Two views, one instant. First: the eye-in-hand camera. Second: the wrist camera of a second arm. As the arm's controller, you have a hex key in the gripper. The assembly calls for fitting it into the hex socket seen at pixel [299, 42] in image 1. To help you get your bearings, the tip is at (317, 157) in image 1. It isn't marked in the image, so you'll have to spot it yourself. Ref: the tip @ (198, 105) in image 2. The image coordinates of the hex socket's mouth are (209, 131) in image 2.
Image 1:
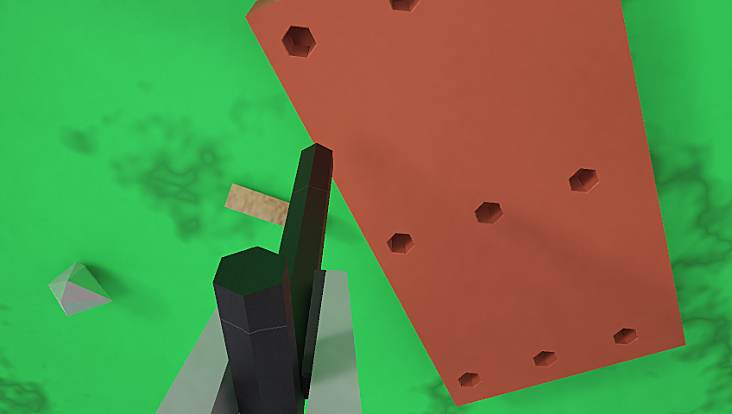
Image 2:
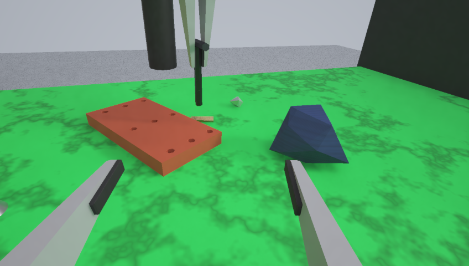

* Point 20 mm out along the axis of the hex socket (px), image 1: (290, 67)
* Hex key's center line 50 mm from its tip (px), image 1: (293, 300)
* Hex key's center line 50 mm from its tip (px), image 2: (197, 64)
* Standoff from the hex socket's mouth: 28.5 mm
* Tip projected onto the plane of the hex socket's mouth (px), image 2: (199, 125)
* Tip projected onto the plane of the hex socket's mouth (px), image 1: (325, 110)
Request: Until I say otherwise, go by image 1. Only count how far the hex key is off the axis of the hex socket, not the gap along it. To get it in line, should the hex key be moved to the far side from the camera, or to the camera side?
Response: To the camera side, 16.8 mm.
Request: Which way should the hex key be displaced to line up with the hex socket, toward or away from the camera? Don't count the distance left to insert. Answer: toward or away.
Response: toward
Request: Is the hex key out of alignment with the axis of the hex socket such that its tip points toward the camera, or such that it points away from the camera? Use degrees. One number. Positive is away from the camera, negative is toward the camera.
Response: -1
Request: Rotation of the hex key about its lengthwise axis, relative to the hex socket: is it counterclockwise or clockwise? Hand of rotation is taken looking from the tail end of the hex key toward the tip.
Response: Clockwise
